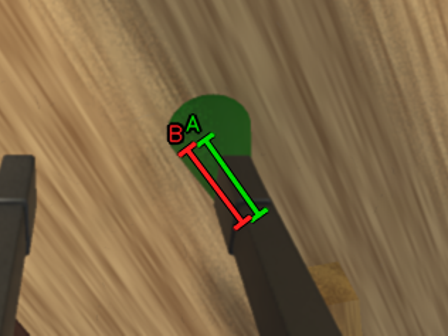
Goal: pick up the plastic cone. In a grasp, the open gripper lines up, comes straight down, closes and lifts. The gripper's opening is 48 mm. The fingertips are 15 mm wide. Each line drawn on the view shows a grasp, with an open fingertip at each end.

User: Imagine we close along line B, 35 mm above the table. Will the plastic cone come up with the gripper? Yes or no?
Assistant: Yes
